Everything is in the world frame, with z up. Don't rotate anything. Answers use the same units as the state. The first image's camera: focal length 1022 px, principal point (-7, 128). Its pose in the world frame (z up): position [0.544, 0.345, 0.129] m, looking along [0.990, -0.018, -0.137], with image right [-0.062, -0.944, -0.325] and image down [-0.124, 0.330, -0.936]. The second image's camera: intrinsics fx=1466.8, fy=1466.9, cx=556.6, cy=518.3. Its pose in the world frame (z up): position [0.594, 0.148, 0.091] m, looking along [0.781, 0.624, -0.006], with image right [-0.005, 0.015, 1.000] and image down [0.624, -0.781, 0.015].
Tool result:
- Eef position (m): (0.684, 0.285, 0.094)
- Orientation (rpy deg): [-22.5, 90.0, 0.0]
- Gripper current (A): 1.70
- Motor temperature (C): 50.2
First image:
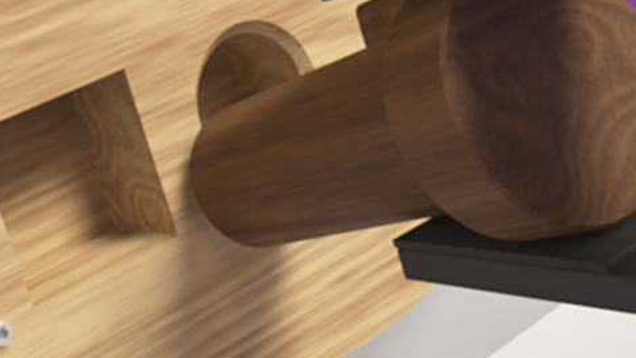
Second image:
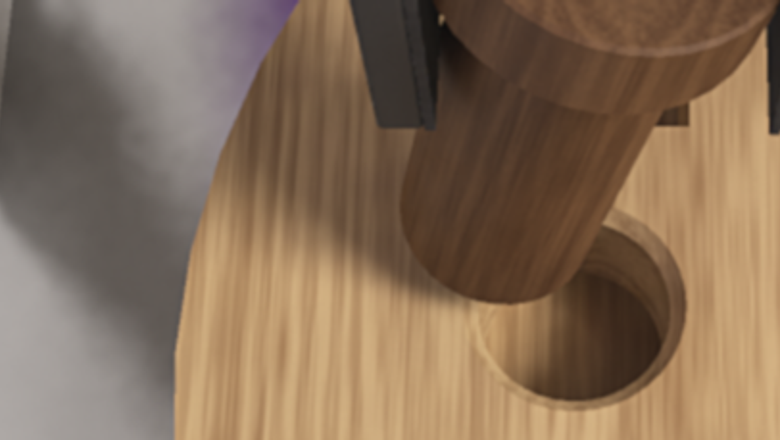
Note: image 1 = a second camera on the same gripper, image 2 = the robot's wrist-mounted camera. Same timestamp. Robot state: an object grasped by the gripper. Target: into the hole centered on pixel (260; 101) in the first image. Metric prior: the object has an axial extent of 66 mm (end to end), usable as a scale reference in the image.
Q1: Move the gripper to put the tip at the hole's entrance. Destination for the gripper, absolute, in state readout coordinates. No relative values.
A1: (0.692, 0.277, 0.105)
